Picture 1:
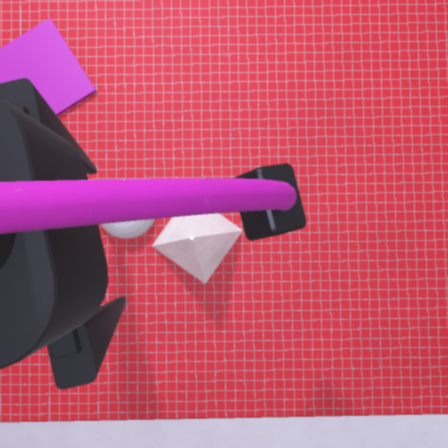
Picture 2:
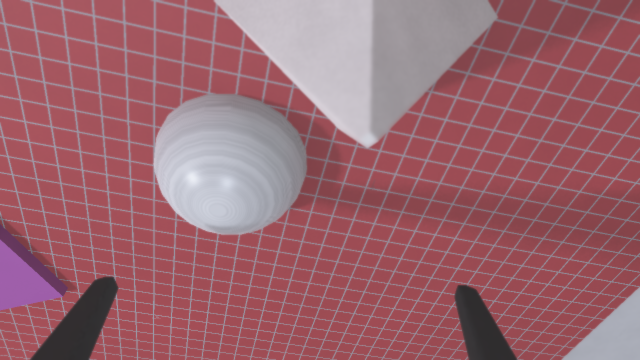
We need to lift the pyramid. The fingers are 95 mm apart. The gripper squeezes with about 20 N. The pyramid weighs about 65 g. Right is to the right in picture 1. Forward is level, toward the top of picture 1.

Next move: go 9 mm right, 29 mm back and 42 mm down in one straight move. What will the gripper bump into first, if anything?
The dome
